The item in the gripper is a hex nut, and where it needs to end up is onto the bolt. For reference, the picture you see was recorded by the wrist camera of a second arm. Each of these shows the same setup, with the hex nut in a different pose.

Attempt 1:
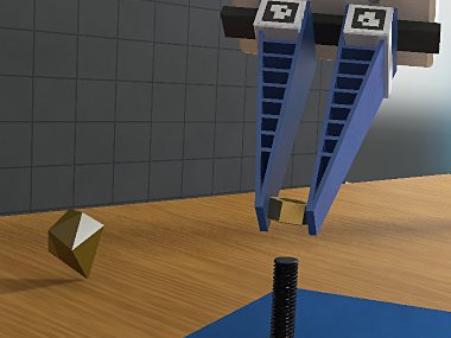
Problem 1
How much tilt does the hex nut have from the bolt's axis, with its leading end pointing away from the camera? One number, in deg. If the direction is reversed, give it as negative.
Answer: -2
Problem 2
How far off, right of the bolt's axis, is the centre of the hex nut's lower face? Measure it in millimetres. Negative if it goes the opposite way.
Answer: 0
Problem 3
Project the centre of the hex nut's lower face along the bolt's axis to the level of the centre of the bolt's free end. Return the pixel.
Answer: (286,250)
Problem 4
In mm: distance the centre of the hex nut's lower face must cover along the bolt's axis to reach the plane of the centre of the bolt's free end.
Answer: 10 mm

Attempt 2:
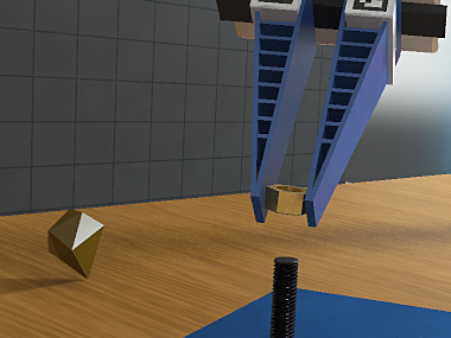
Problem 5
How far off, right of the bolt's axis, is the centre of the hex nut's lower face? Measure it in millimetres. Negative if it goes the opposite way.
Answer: -1
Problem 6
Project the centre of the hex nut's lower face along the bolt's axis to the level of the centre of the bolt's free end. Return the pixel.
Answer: (284,261)
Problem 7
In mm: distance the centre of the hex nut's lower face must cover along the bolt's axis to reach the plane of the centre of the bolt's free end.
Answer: 16 mm

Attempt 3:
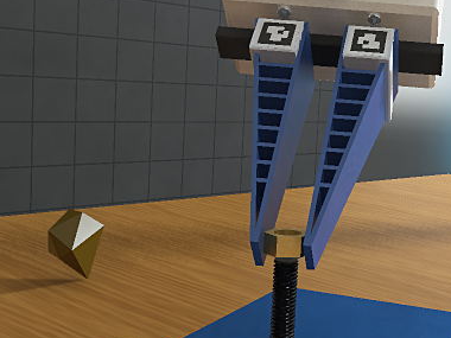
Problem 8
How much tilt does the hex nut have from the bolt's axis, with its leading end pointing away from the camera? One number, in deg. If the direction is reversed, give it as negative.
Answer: 0
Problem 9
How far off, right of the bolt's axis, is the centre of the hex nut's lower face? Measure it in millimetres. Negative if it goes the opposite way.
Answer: 0
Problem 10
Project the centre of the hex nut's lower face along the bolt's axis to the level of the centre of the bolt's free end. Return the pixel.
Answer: (286,259)
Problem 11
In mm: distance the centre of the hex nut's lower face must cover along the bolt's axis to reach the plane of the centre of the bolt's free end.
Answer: 2 mm

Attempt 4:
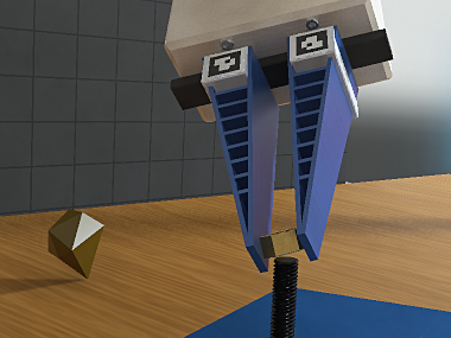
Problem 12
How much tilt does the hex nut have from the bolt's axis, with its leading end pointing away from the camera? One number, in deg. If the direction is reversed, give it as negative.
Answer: -9
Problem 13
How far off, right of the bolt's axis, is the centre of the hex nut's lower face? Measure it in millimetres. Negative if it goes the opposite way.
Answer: 0
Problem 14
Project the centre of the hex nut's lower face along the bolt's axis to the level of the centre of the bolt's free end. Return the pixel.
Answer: (286,259)
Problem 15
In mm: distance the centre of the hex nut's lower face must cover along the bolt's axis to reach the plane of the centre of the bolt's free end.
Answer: 2 mm

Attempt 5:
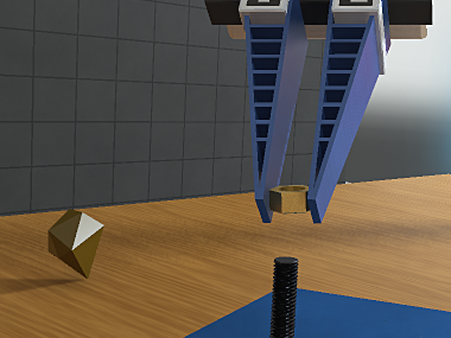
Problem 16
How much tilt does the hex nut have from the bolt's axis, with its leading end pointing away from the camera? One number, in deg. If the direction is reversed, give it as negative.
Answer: 2
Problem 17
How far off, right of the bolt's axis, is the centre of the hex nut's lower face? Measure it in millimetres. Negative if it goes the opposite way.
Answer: 1
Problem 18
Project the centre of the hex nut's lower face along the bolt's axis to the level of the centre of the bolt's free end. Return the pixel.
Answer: (289,255)
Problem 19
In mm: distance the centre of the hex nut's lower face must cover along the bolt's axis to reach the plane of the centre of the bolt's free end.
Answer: 15 mm

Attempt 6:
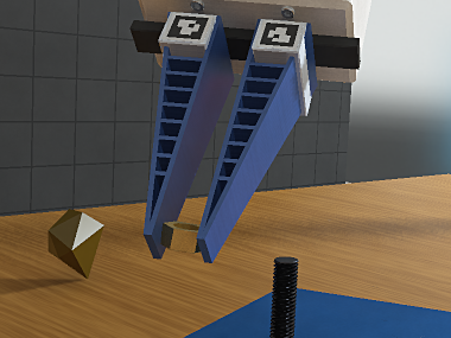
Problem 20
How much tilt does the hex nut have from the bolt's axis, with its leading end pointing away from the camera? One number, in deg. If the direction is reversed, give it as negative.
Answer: -1
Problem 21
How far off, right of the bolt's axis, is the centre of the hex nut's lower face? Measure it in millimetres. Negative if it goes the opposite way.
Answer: -32
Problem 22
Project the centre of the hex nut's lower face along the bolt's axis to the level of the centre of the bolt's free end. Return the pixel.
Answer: (183,251)
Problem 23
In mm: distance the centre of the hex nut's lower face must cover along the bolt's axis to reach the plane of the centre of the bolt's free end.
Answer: 1 mm
